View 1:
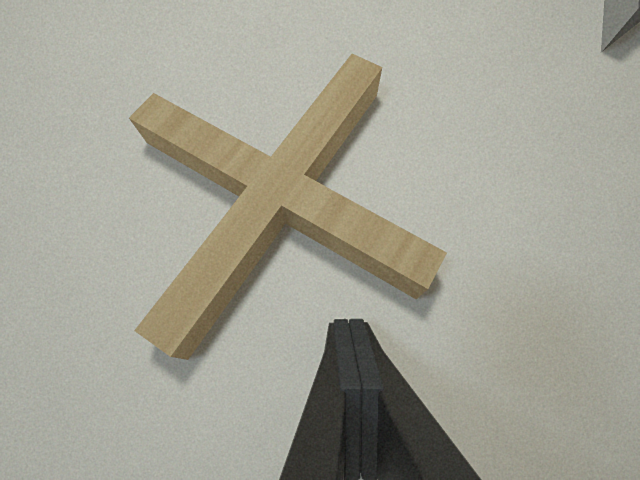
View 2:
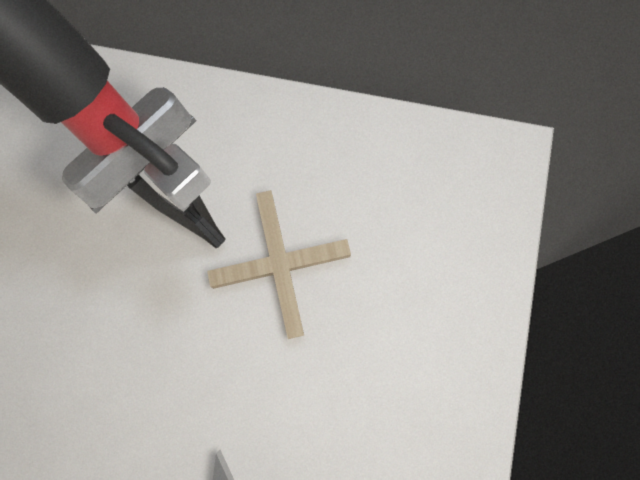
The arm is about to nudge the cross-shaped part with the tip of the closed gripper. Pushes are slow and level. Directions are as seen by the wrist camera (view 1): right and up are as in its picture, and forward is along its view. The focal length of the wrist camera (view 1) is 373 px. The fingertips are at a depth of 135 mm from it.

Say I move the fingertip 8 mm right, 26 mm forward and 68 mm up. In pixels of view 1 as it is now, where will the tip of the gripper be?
(362, 176)

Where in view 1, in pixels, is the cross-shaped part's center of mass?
(278, 191)

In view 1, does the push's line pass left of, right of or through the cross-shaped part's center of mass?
Right of it

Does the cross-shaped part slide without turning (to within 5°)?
No
